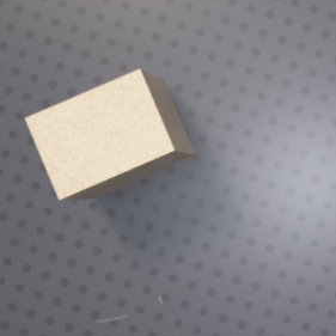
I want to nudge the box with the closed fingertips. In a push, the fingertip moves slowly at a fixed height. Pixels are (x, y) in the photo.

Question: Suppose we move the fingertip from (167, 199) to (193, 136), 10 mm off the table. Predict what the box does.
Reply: It slides, and turns counterclockwise by about 20° (seen from above).
